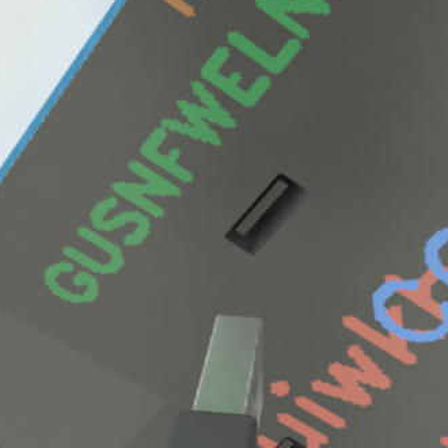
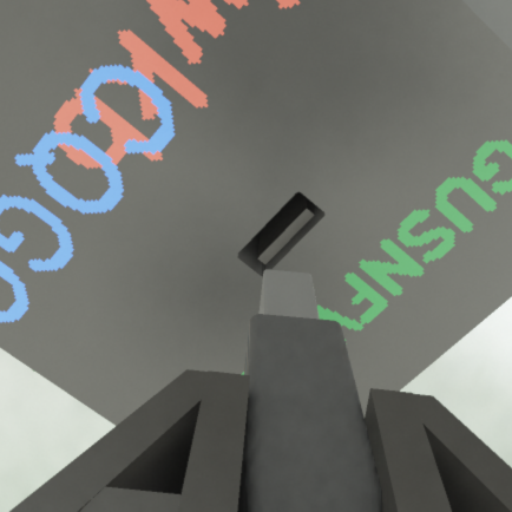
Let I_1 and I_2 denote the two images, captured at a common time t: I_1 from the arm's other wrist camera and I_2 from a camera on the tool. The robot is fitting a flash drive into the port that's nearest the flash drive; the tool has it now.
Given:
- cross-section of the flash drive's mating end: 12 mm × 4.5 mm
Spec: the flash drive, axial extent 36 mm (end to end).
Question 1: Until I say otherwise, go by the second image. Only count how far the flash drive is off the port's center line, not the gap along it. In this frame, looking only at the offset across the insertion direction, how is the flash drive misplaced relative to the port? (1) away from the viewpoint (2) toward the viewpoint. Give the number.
2

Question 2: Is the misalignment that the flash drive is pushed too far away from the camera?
No

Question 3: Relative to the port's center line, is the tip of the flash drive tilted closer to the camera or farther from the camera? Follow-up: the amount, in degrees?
farther, 4 degrees

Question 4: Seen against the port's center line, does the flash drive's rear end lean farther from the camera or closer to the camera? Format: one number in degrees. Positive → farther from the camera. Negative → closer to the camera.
-4

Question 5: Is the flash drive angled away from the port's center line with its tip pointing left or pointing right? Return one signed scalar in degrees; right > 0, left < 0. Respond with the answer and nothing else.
-3

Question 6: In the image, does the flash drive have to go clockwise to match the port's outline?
Yes.

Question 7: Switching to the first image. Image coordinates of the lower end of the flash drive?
(240, 358)

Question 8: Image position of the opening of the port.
(266, 215)

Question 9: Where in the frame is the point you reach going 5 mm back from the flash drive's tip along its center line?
(232, 399)

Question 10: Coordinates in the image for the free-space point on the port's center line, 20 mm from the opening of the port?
(249, 322)

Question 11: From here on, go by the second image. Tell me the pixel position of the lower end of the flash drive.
(280, 327)

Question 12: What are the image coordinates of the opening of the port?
(280, 235)

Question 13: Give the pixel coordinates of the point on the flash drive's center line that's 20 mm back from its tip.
(289, 464)

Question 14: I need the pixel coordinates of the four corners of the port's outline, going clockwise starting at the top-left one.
(298, 190), (326, 214), (263, 277), (235, 256)

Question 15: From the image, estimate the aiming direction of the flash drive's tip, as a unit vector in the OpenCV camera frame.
[-0.01, -0.33, 0.94]

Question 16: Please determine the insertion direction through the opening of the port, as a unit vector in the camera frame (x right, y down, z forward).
[0.04, -0.40, 0.91]

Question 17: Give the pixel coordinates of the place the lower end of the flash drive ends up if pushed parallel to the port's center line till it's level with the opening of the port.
(284, 227)

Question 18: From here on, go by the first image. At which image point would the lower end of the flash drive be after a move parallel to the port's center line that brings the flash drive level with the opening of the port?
(263, 222)
